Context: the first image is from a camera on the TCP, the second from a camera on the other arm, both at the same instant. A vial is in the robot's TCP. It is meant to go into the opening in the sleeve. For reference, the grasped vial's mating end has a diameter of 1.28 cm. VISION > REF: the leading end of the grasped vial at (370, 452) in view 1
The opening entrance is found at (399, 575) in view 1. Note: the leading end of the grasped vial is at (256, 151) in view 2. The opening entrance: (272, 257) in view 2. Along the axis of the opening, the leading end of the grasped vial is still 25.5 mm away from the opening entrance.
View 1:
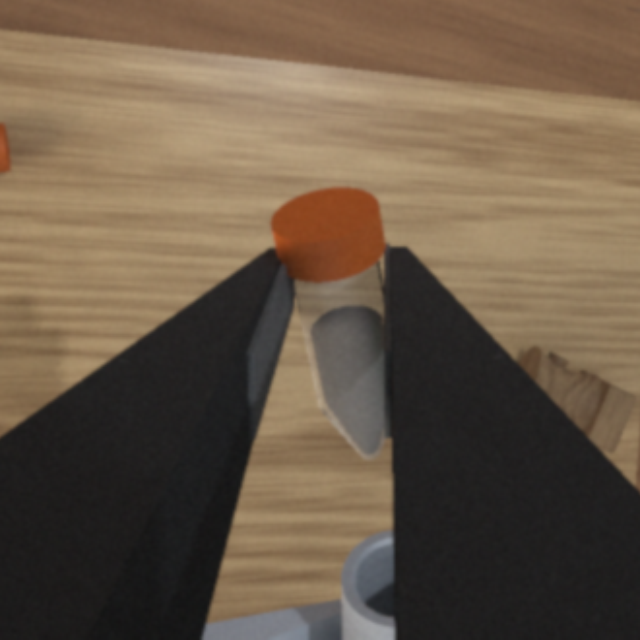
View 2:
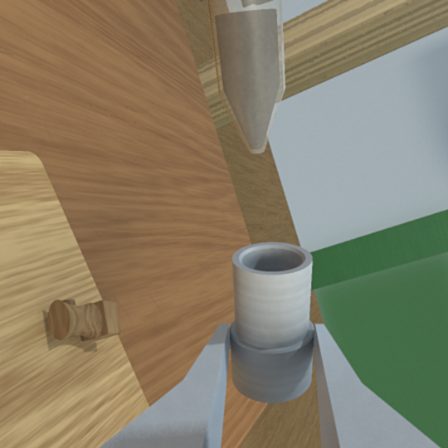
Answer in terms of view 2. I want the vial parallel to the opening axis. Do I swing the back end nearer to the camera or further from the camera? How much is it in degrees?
further, 7°
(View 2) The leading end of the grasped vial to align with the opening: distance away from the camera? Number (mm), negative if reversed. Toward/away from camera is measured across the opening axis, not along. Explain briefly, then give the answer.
View 2: tip at (256, 151), opening at (272, 257)
View 1: tip at (370, 452), opening at (399, 575)
Let g be the gap along the axis, d the offset away from view 2's camera, and s the offset to the right in view 2
s ≈ -3.4 mm
In view 2 it looks 21.9 mm out along the axis: 0.91 g + 0.4 d + 0.01 s = 21.9
In view 1 it looks -4.7 mm across the axis (right is positive): 0.88 d + 0.48 s = -4.7
Solving: g = 25.6 mm, d = -3.5 mm
Answer: 3.5
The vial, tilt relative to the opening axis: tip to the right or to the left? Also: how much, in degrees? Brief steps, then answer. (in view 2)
Tip at (256, 151)
20 mm back along its center line: (247, 40)
If it were straight, that would be at (255, 39)
The difference has a component of 7.4 px to the left
At about 5.47 px/mm, that's 7.4 / 5.47 = 1.4 mm
Its back end leans asin(1.4 / 20) = 4° that way, so its tip points to the right
Answer: right, 4°
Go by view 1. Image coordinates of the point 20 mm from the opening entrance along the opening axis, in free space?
(400, 484)
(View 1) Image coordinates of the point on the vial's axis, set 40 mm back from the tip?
(329, 234)
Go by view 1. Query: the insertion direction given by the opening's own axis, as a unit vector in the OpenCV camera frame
[-0.02, 0.92, 0.39]
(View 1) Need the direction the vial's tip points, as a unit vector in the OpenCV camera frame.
[0.12, 0.91, 0.39]
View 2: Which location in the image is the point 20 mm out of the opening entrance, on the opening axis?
(272, 173)
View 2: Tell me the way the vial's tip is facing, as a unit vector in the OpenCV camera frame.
[0.09, 0.80, 0.59]
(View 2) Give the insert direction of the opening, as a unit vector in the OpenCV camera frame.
[0.02, 0.87, 0.49]
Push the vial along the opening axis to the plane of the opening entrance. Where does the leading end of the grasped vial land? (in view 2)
(258, 263)
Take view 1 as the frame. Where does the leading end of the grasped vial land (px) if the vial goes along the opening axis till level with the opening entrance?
(371, 569)
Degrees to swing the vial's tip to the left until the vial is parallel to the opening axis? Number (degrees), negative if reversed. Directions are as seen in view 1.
8
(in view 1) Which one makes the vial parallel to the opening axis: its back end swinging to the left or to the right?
right
